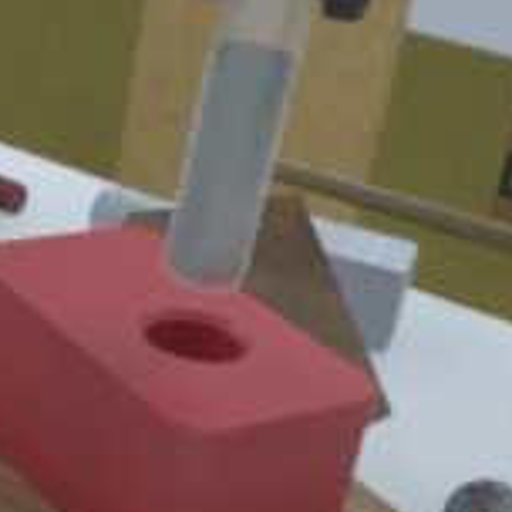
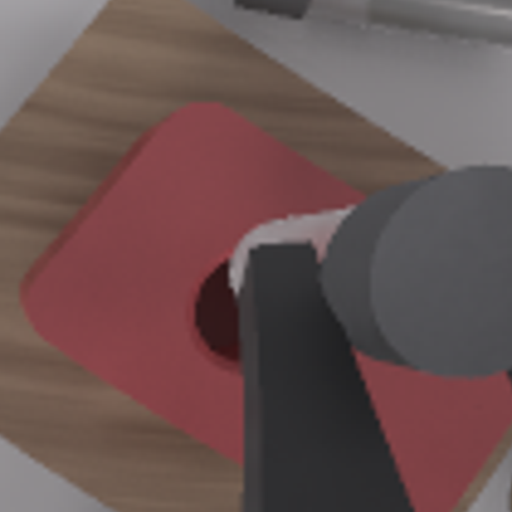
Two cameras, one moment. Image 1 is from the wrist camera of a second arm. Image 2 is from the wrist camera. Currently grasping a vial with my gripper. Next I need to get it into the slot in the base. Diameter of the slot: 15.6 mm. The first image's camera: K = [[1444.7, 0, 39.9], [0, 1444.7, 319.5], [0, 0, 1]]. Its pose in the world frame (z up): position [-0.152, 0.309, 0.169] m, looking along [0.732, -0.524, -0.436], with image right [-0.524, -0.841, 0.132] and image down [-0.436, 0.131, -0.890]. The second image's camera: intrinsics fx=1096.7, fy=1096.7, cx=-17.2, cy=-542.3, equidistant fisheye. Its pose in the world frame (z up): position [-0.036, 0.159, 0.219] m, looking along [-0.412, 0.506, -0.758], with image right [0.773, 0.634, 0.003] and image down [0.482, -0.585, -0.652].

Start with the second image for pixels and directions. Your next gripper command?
Swing the vial's tail end 2.6° to the right, pivoting on its tip. Move the vial 6 mm toward the bottom of the picture. Then slide it straight in.
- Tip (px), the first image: (200, 276)
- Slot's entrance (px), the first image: (195, 334)
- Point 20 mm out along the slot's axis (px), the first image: (219, 215)
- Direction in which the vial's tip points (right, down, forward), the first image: [-0.17, 0.88, 0.45]
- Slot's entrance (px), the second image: (258, 308)
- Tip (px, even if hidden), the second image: (281, 268)
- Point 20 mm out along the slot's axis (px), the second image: (301, 316)
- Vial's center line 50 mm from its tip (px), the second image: (420, 272)
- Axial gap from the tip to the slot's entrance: 12 mm
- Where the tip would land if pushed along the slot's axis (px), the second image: (257, 267)
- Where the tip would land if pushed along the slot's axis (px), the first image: (186, 348)
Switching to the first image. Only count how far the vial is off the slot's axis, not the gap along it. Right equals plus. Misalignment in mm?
-1 mm
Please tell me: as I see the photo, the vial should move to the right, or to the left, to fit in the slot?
To the right
